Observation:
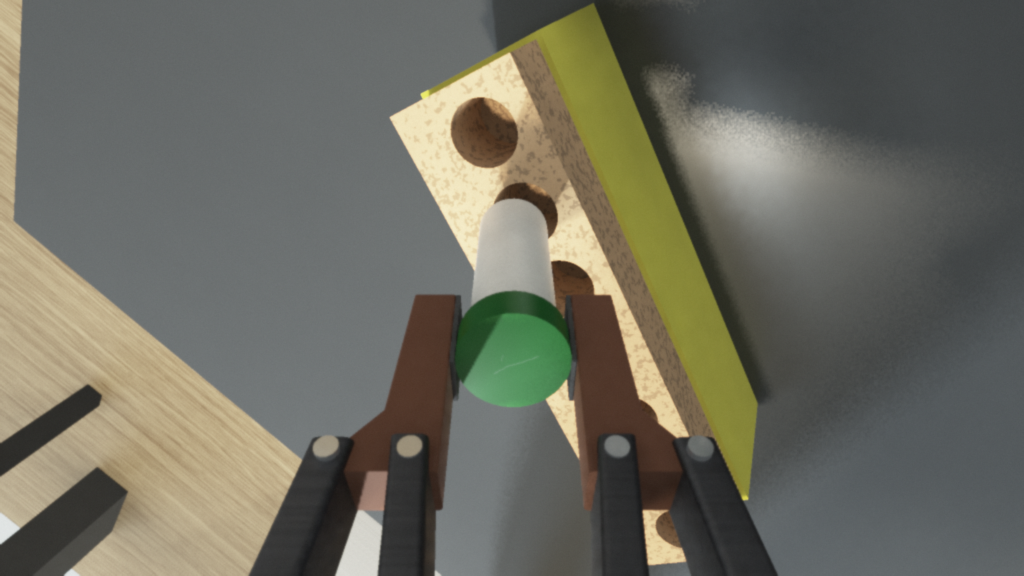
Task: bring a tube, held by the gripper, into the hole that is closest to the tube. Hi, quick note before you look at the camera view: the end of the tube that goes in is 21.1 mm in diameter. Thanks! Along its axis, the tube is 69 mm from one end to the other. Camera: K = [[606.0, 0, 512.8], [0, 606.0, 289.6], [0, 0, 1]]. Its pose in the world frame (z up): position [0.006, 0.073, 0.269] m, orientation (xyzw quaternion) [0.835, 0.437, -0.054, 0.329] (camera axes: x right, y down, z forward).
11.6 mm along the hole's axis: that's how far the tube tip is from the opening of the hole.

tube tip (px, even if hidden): [513, 228]
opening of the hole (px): [524, 215]
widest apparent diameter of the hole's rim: 68 px
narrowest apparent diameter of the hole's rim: 61 px
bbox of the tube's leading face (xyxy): [483, 200, 543, 255]
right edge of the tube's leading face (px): [543, 228]
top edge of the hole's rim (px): [525, 182]
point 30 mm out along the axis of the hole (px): [497, 253]
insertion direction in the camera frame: [0.27, -0.47, 0.84]
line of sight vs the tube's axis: 25°
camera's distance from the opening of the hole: 20.1 cm
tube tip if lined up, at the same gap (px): [515, 228]
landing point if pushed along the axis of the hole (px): [522, 215]

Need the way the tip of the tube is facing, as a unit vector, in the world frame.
[-0.22, -0.31, -0.93]

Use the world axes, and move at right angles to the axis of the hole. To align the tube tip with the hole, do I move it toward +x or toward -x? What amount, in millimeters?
0 mm

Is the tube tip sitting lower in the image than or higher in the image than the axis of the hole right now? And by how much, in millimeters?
0 mm

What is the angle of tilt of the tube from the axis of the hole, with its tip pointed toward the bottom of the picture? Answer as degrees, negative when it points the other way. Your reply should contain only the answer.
-1

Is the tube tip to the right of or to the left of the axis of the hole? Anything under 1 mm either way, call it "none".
none

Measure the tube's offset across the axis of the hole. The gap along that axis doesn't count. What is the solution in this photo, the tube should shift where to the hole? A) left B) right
B

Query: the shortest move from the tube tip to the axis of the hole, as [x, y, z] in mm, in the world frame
[0.3, 0.5, -0.1]

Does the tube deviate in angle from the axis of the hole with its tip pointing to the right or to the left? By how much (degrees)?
left, 16°

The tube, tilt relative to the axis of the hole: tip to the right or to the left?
left

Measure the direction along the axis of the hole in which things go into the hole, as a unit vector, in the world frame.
[-0.03, -0.12, -0.99]
